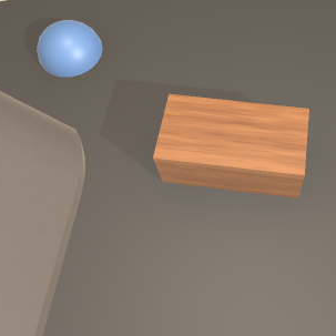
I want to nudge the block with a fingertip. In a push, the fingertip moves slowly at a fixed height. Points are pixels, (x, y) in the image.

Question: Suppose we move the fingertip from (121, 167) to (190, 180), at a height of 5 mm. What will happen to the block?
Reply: It slides, and turns counterclockwise by about 10° (seen from above).

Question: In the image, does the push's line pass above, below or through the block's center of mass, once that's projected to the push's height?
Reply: Below it

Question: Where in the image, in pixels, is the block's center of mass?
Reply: (234, 146)
